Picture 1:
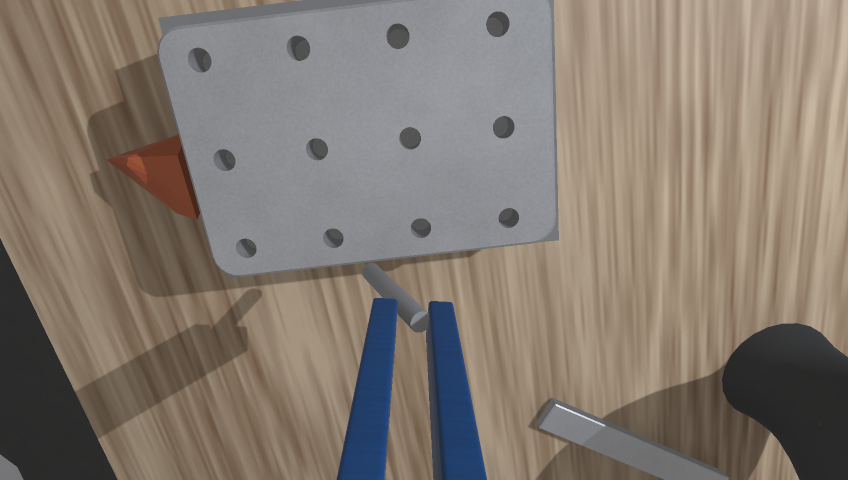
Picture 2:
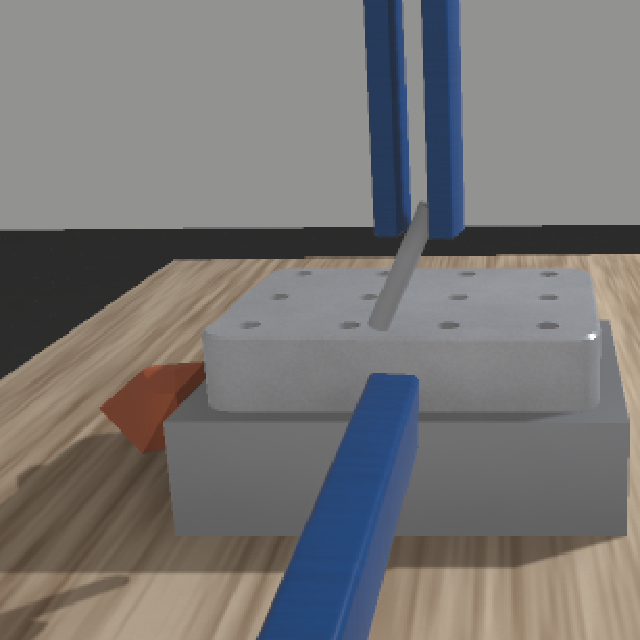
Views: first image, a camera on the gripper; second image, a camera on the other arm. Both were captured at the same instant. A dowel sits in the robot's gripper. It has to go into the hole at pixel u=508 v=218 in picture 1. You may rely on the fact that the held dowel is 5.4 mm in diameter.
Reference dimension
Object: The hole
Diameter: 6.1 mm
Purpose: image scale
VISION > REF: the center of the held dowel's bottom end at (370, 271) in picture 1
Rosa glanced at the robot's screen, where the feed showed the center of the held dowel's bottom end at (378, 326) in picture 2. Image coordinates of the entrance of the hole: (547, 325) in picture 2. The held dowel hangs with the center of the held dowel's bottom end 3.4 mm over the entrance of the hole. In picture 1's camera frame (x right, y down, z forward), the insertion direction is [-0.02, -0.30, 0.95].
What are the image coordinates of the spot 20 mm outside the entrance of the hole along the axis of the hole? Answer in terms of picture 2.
(547, 252)
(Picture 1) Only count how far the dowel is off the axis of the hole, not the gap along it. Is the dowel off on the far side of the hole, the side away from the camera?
Yes
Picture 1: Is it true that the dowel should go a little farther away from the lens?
No
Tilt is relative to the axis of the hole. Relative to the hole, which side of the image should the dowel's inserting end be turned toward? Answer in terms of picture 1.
Right
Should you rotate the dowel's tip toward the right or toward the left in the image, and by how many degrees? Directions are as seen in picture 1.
Toward the right, 24°
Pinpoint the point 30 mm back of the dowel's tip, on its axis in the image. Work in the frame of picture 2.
(423, 222)
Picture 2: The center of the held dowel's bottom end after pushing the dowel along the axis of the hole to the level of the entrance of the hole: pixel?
(378, 338)
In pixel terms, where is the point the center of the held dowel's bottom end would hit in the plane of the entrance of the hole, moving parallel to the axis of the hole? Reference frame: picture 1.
(371, 267)
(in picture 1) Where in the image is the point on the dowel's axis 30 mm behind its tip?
(412, 313)
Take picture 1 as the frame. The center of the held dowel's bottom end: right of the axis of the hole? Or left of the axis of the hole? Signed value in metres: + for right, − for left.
-0.043
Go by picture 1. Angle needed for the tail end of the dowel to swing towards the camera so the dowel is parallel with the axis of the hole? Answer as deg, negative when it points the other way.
5
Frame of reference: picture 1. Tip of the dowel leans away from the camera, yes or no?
No
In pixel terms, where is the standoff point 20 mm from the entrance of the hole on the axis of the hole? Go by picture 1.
(525, 237)
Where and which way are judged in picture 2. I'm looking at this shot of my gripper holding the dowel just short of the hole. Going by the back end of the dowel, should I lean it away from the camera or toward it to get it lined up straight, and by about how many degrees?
Away from the camera, 6°
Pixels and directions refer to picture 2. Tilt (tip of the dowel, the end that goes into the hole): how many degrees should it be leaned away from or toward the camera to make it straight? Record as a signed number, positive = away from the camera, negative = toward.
-6°
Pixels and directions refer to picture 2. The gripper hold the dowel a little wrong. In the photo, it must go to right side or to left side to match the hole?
Right side
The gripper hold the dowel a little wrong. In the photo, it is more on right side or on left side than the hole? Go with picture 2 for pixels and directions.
Left side
